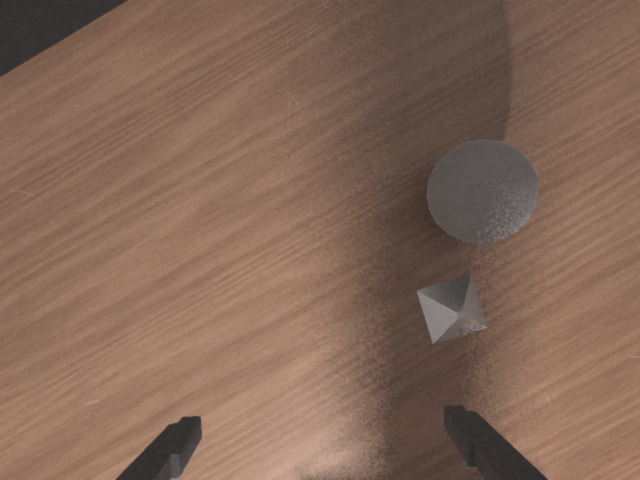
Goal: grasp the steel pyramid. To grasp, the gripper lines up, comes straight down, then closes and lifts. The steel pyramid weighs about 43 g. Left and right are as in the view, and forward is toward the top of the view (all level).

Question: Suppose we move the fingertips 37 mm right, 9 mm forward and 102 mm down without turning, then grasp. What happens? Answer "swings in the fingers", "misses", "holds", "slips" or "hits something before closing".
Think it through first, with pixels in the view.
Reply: Open fingertips: (323, 317) and (453, 311)
Their height above the table: 7 mm
Way in: a finger hits the steel pyramid at (458, 318).
Answer: hits something before closing
